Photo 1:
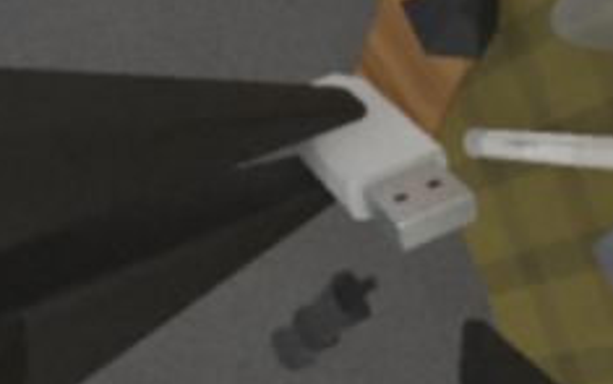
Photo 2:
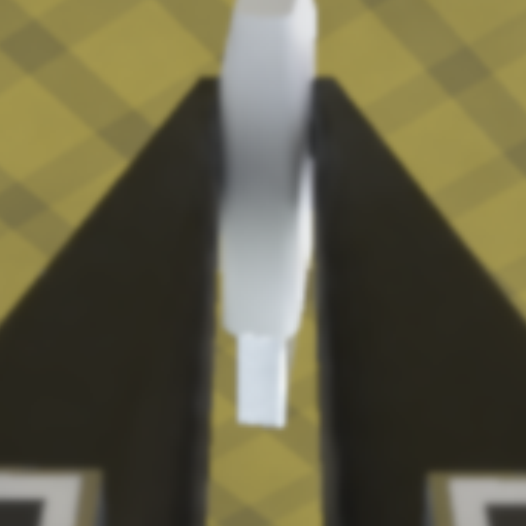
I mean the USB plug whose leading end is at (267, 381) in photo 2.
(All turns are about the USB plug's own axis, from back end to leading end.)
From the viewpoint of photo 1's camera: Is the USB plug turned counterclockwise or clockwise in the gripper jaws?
counterclockwise

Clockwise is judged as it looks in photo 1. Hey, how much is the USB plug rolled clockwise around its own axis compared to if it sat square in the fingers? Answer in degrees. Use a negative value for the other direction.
-7

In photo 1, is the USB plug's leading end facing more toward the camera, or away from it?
toward

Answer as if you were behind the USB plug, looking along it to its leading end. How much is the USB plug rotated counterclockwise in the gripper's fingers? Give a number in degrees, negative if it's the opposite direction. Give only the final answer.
-7

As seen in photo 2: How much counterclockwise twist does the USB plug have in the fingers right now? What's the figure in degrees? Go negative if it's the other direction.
-7
